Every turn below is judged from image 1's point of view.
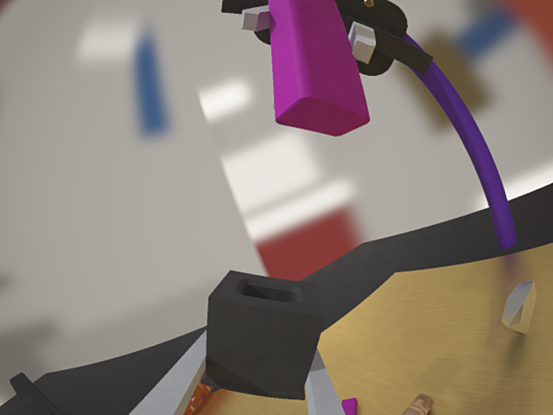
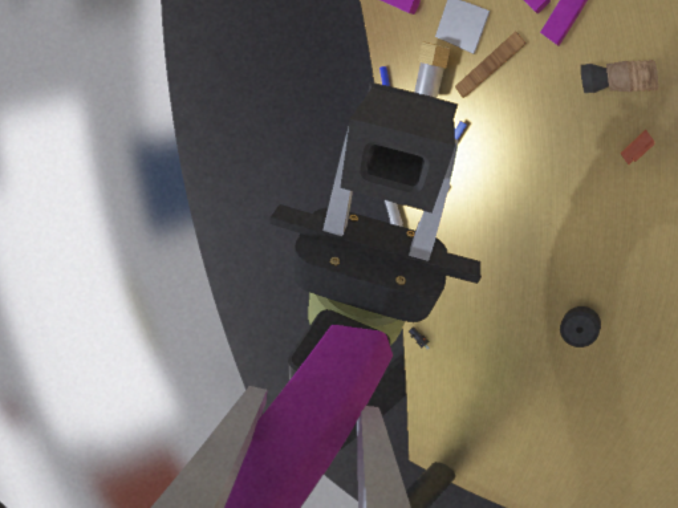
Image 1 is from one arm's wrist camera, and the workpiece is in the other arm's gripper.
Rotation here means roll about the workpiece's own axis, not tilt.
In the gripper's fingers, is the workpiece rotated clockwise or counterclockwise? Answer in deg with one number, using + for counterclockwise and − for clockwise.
-28
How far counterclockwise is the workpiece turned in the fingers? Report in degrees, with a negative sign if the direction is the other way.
-28
